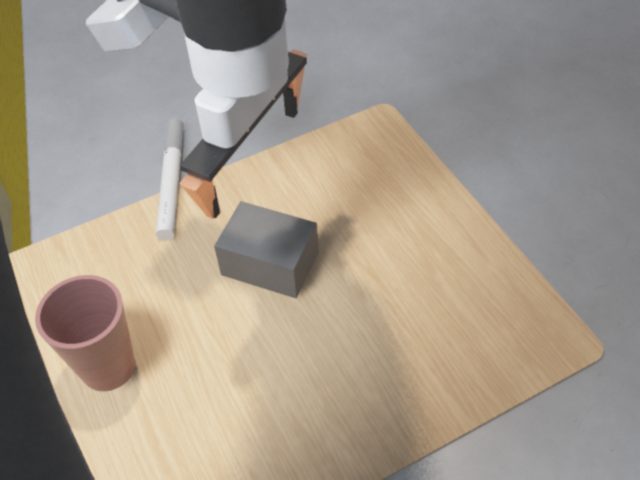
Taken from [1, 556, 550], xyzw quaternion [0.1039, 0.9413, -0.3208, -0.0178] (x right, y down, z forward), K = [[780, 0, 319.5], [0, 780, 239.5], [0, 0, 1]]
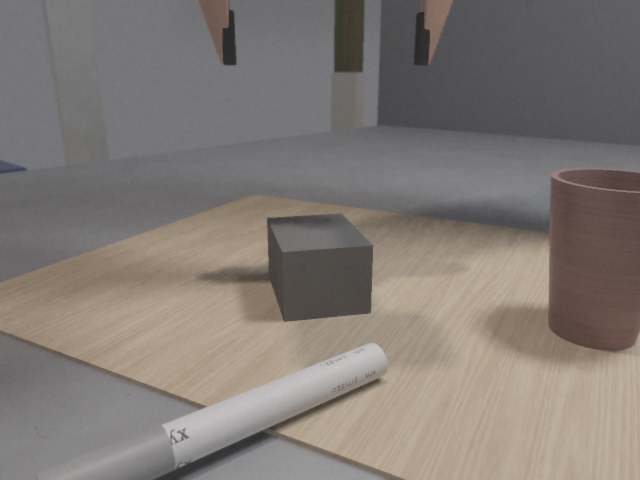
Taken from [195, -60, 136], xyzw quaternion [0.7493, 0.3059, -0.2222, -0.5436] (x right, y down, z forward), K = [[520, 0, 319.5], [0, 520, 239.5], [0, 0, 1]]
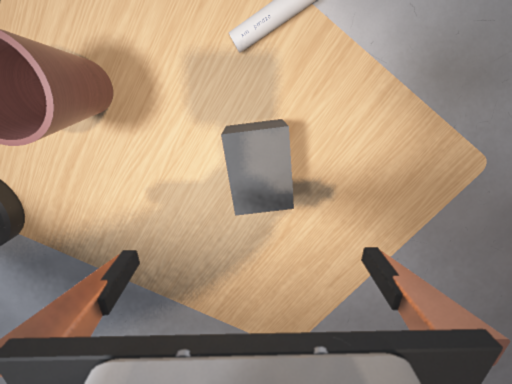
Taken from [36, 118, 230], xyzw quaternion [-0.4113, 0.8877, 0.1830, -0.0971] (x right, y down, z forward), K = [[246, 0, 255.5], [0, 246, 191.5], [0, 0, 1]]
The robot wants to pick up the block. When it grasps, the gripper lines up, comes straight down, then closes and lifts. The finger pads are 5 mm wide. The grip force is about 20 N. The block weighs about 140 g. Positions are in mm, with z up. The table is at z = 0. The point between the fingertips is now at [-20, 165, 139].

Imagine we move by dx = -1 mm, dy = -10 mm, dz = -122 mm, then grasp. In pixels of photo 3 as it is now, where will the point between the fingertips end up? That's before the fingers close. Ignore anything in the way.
[259, 163]

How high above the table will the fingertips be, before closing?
16 mm

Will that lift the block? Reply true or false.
true
